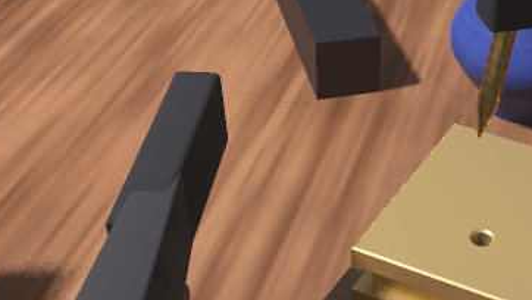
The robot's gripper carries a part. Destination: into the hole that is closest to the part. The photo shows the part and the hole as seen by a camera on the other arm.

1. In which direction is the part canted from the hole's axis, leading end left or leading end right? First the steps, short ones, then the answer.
Leading end at (478, 137)
10 mm back along its center line: (492, 81)
If it were straight, that would be at (483, 88)
The difference has a component of 9.2 px right
At about 5.87 px/mm, that's 9.2 / 5.87 = 1.6 mm
Its tail end leans asin(1.6 / 10) = 9° that way, so its leading end points left
Answer: left

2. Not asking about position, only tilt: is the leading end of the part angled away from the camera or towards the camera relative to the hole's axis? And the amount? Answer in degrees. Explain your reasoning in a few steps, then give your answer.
If it were straight, the part would be seen about 55° from end-on
It's seen about 79° from end-on
Its tail end leans 79 - 55 = 24° away from the camera, so its leading end points towards the camera
Answer: 24° towards

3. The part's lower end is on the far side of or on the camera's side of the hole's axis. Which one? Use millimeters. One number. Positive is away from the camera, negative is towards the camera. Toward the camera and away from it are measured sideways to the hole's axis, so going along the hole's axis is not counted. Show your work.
Leading end at (478, 137), hole at (482, 237)
Gap along the axis ≈ 26.0 mm
Pushed straight in, it lands at (469, 249)
Its miss has a component of 13.4 px towards the camera
Scale that way ≈ 3.47 px/mm
Offset = 13.4 / 3.47 = 3.9 mm
Answer: -3.9

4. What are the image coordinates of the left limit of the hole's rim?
(471, 236)

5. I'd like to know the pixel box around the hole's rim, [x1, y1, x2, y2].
[471, 230, 492, 244]

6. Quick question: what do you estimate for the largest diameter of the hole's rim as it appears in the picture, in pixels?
21

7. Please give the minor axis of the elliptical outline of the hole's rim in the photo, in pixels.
14

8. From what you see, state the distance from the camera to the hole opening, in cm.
18.8 cm

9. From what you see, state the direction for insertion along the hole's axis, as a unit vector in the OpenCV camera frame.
[-0.05, 0.84, 0.55]
